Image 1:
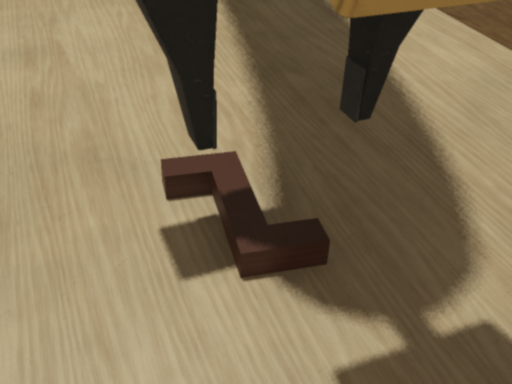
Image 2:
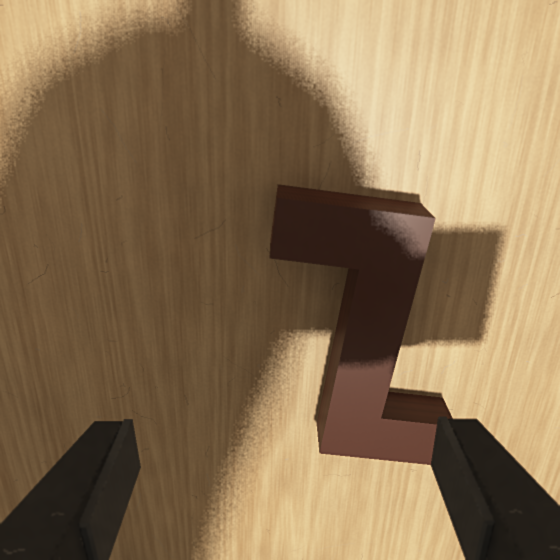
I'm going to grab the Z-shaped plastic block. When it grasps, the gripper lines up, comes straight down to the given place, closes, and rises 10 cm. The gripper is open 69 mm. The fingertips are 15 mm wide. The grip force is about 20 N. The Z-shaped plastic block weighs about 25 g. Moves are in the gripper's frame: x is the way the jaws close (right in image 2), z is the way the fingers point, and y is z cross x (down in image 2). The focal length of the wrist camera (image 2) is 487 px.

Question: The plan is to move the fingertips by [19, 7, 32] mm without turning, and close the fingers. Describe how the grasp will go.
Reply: It's held firmly, and lifts cleanly.
